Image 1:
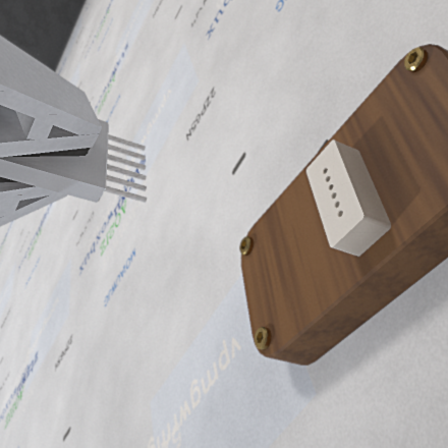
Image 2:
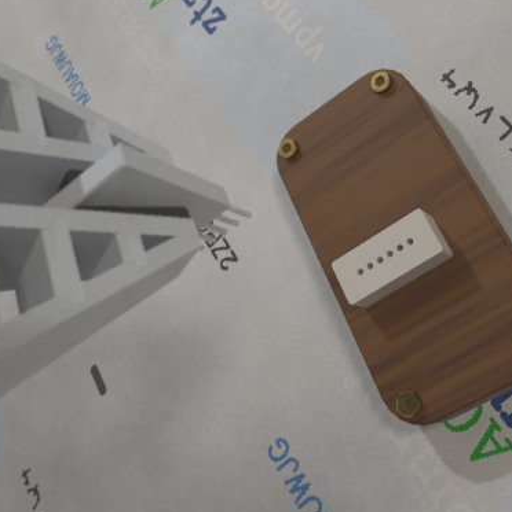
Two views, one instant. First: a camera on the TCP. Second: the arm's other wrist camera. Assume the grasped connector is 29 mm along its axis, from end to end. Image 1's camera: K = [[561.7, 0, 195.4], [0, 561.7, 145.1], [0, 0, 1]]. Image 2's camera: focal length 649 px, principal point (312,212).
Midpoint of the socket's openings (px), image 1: (332,191)
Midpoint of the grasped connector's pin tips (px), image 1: (145,173)
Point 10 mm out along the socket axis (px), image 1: (294,176)
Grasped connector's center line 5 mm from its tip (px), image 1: (117,164)
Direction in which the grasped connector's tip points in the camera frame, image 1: [0.89, 0.29, 0.36]
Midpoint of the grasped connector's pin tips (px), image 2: (219,236)
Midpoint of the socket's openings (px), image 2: (384,257)
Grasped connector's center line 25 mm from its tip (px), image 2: (99,196)
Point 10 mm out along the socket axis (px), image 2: (365,248)
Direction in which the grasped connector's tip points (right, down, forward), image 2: [0.50, 0.23, 0.83]
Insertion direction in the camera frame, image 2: [0.48, 0.22, 0.85]
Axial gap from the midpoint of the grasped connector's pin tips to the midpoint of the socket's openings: 42.9 mm
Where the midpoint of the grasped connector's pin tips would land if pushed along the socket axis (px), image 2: (337,273)
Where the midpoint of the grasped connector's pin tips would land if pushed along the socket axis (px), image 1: (338,238)
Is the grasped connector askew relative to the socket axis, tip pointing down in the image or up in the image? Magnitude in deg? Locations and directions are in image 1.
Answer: Up, 2°
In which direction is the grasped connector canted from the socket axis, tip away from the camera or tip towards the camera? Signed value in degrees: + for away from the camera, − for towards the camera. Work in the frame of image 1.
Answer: 0
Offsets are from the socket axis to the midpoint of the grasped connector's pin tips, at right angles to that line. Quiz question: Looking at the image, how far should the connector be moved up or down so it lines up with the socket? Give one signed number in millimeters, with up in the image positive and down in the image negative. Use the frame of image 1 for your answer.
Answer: +8.8 mm
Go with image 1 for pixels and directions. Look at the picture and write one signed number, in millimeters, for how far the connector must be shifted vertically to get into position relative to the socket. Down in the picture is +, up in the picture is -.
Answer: -8.8 mm
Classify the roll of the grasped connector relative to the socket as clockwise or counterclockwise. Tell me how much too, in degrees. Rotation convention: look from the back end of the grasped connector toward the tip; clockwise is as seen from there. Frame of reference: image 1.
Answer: 0°
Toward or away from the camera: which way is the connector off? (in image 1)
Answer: Toward the camera
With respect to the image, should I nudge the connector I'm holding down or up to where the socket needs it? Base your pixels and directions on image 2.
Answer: up
